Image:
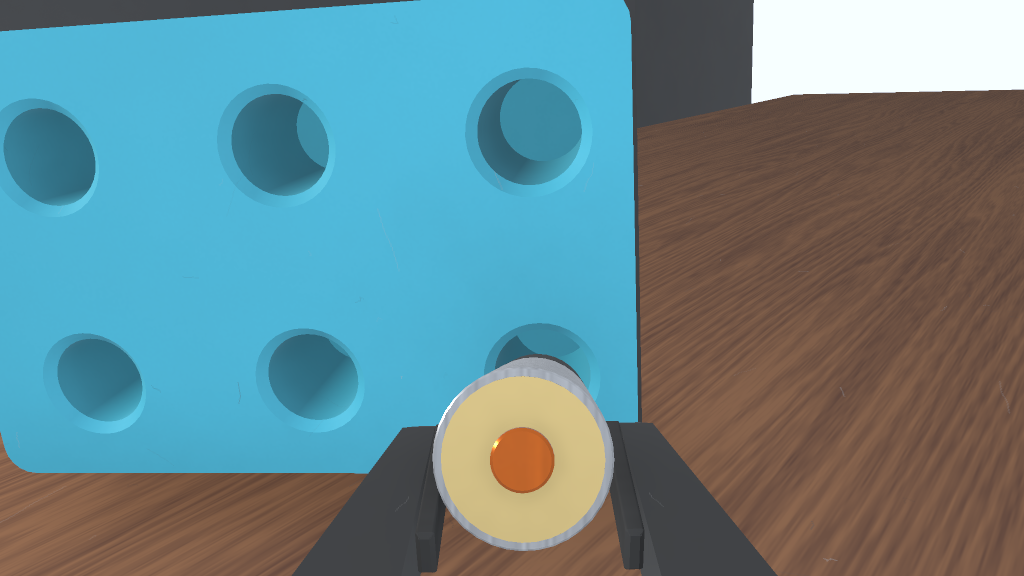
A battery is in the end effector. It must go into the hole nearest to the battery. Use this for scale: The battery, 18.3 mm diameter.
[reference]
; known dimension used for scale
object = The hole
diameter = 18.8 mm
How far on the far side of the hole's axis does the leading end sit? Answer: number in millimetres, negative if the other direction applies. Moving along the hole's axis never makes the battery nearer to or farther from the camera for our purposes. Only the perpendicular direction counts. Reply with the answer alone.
+1
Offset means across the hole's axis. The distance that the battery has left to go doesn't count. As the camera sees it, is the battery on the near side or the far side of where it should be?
the far side
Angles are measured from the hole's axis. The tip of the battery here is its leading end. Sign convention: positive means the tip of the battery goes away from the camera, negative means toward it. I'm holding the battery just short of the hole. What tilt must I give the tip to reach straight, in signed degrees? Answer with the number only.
-21
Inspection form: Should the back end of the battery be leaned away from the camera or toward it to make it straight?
The back end should be leaned 21° away from the camera.
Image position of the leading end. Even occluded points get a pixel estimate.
(537,404)
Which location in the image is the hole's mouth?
(541,378)
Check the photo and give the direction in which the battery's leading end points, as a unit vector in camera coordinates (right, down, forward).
[0.06, 0.06, 1.00]
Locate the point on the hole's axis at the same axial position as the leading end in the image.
(537,398)
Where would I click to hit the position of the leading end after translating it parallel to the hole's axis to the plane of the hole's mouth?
(541,383)
